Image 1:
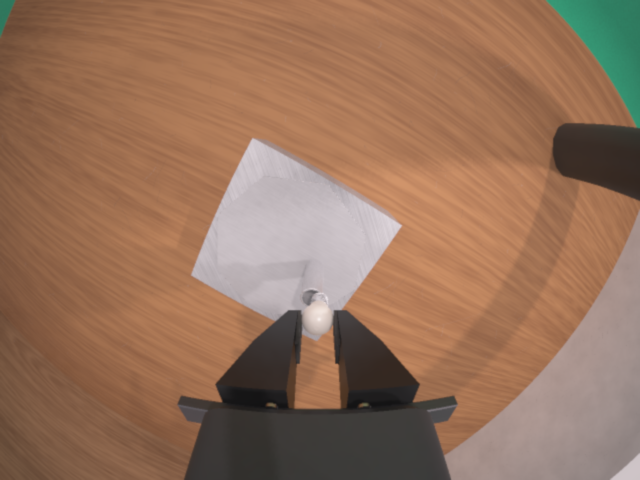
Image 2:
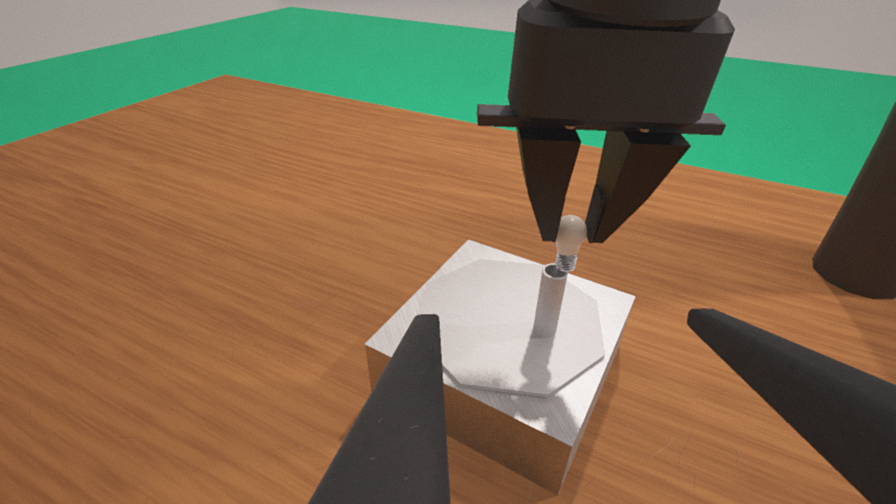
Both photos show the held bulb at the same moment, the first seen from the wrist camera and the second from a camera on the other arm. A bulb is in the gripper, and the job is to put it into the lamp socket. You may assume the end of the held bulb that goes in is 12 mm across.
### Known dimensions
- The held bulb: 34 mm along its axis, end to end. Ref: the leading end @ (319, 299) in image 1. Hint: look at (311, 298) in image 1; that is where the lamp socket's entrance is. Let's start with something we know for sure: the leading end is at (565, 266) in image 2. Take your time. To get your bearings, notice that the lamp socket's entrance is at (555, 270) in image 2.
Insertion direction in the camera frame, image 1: [0.03, -0.34, 0.94]
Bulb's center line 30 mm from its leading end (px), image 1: (316, 324)
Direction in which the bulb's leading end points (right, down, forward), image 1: [0.06, -0.28, 0.96]
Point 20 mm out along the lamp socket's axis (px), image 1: (310, 314)
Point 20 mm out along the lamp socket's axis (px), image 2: (560, 244)
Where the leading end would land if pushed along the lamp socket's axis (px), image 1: (319, 297)
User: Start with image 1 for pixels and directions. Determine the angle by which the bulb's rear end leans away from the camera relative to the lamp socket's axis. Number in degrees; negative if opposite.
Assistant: -3
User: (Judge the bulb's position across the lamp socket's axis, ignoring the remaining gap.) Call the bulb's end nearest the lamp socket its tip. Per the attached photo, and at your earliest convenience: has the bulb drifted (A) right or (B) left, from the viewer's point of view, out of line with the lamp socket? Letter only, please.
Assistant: A
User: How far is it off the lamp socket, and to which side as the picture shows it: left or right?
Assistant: 5.7 mm to the right
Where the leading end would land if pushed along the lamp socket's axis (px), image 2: (564, 270)
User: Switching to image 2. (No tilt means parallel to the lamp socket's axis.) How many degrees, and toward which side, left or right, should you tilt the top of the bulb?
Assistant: 3 degrees, right
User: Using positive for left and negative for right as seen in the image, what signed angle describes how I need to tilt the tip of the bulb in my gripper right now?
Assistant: 3°
